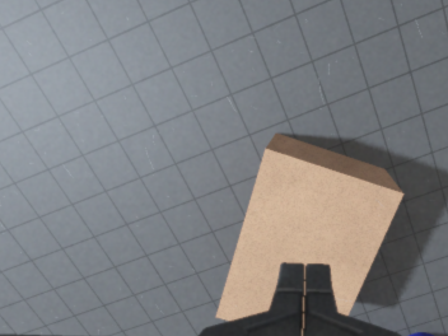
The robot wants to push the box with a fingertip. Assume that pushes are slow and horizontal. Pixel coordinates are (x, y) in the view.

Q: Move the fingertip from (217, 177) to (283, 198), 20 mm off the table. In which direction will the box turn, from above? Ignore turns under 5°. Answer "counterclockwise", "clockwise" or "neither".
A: clockwise
